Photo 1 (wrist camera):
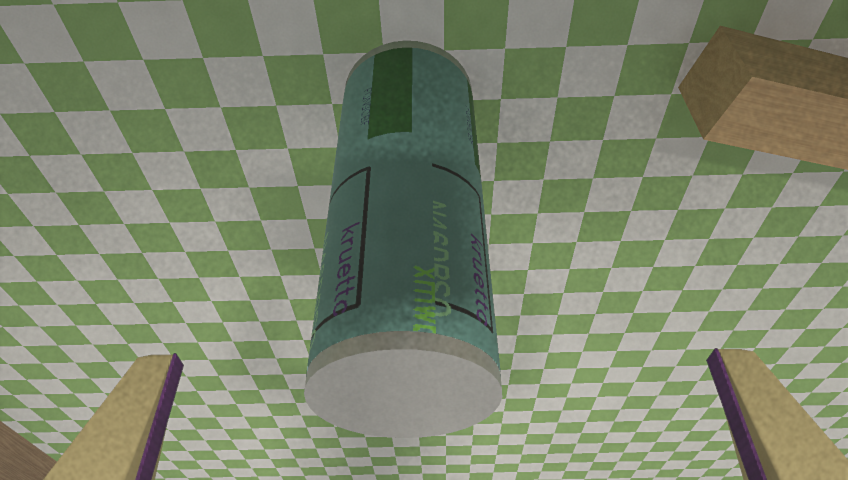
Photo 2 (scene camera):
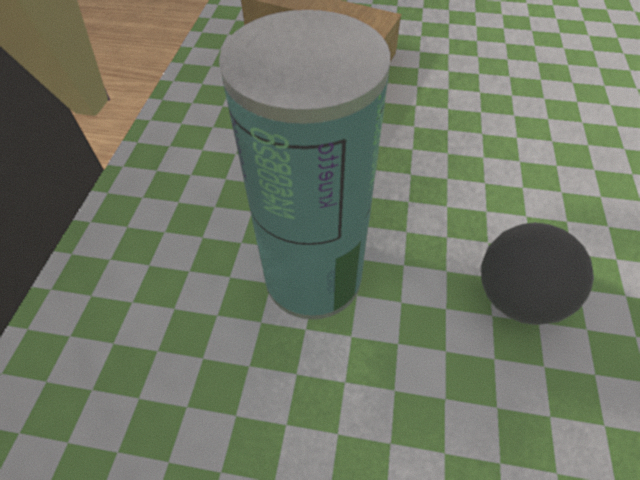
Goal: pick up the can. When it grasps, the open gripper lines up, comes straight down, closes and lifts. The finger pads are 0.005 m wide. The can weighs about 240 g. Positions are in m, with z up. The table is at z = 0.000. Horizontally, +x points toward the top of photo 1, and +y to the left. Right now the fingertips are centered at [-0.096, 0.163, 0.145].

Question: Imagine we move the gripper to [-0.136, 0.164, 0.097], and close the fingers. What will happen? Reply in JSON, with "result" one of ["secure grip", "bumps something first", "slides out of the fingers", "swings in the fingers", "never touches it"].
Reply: {"result": "secure grip"}

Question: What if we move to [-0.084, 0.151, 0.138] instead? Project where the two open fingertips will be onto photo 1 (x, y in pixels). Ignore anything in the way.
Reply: [233, 298] and [781, 293]

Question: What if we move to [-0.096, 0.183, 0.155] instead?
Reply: [66, 407] and [626, 401]

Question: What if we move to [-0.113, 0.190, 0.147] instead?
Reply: [81, 409] and [564, 404]

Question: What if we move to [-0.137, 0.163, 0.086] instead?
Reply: [268, 261] and [603, 258]

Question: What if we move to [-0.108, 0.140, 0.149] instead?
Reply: [302, 405] and [802, 400]

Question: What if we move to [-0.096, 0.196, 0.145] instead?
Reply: [21, 360] and [551, 354]

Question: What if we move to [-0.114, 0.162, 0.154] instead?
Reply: [201, 440] and [698, 435]
